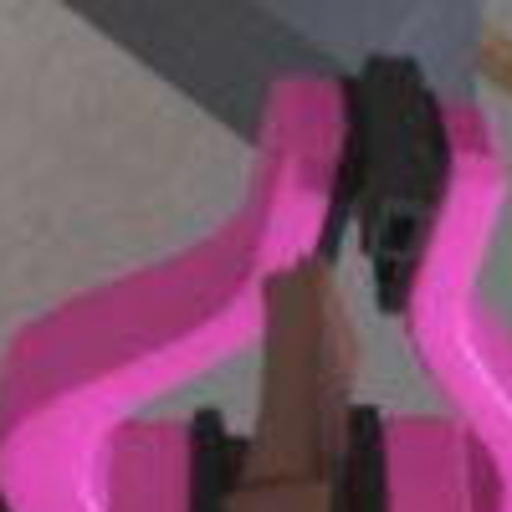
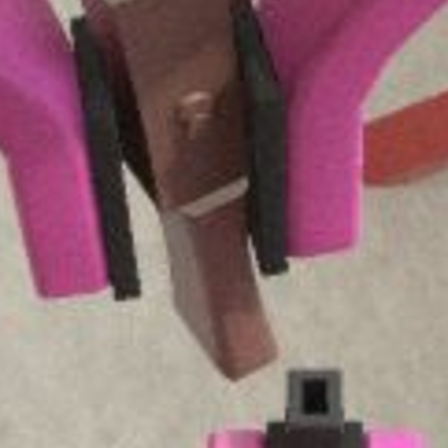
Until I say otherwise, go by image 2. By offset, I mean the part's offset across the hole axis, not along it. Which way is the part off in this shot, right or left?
It's off to the left.

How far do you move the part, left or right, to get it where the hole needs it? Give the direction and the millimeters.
8.2 mm right

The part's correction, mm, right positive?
8.2 mm

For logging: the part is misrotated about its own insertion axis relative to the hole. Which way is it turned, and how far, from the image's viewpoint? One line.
counterclockwise 30.8 degrees

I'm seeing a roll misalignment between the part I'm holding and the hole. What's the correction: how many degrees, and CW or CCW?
30.8° CW

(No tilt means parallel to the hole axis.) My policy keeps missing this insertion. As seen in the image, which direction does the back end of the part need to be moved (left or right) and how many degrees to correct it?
Right, 5.1 degrees

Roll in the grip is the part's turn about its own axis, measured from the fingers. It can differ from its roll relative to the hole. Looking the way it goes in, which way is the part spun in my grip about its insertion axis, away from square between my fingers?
Counterclockwise

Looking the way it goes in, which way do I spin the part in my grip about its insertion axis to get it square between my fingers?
Clockwise

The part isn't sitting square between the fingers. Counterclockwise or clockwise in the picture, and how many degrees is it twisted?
Counterclockwise, 17.1°
